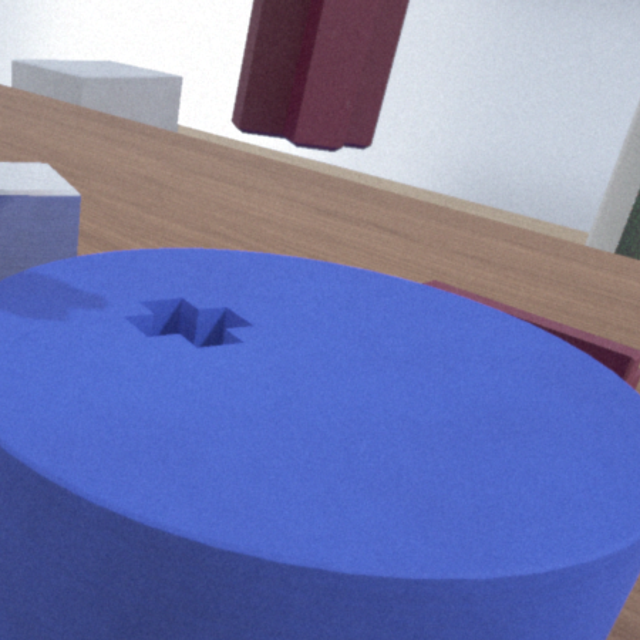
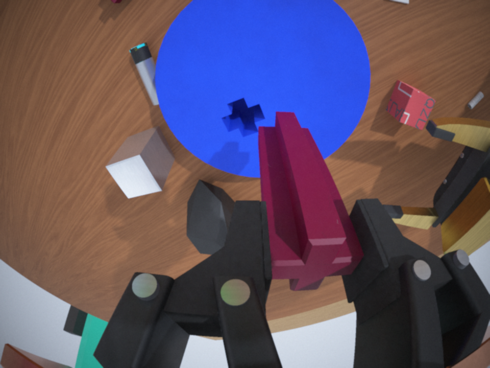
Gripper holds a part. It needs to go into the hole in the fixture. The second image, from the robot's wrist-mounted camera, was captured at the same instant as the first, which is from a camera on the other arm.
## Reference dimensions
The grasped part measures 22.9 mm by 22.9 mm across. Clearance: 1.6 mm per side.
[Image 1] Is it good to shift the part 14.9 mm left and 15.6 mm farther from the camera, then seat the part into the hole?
Not yet. Tilt the part's tail end 2 deg left, pivoting on its tip. Twist it 22 deg counterclockwise, as seen from its tail end. Then make that move, and push it straight in.
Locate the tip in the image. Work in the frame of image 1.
[298, 138]
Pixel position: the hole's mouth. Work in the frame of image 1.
[189, 321]
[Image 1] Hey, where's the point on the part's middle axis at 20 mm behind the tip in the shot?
[327, 8]
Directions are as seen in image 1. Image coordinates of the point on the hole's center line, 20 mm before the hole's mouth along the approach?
[202, 228]
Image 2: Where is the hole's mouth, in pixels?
[243, 118]
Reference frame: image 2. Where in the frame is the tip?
[282, 134]
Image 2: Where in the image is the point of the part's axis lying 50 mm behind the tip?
[302, 211]
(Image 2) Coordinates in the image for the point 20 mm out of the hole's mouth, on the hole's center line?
[243, 132]
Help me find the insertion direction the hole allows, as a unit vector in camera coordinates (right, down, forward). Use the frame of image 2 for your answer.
[0.00, -0.65, 0.76]
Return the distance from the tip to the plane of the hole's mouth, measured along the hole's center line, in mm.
41.6 mm
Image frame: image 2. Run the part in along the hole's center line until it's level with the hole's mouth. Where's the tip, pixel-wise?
[273, 102]
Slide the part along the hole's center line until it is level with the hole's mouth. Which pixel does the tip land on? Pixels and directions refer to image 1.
[256, 360]
